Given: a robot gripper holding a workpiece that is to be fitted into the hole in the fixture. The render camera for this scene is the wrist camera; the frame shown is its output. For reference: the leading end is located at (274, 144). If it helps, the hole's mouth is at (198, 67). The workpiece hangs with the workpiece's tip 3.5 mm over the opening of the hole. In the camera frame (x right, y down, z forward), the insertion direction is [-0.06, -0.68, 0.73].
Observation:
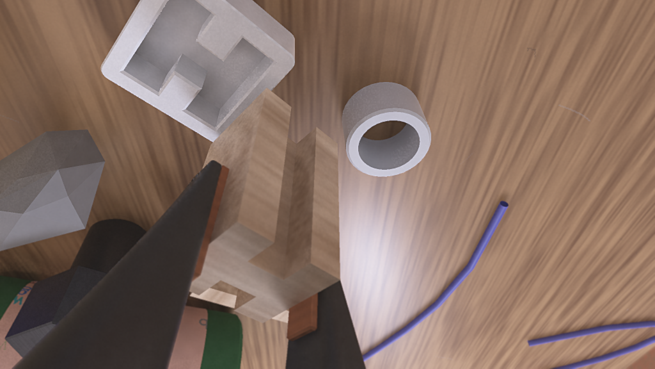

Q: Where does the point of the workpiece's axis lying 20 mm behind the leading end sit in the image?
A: (265, 194)
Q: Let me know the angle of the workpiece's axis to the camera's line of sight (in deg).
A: 39
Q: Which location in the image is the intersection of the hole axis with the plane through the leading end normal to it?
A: (195, 73)
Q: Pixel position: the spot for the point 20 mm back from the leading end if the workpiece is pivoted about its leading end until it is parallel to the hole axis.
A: (270, 193)
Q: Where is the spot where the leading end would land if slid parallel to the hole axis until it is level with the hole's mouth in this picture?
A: (274, 136)
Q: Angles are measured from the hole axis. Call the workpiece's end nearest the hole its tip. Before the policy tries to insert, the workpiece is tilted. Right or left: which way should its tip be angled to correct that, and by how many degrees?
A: Left, 3 degrees
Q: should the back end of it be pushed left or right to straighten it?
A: right
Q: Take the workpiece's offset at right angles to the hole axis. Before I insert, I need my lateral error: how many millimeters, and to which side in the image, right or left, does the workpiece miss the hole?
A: 22.7 mm, right
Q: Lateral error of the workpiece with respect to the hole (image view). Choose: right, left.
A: Right
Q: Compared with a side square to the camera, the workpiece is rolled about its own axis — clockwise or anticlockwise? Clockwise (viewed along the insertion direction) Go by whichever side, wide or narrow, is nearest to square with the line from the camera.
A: clockwise
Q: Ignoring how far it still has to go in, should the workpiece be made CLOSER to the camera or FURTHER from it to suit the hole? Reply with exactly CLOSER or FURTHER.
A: CLOSER
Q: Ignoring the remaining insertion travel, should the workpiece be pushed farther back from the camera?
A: No.
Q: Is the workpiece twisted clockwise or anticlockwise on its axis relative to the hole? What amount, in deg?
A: 1 deg clockwise
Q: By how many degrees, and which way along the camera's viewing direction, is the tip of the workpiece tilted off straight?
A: 2° toward the camera
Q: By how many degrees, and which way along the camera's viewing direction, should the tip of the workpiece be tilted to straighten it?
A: 2° away from the camera
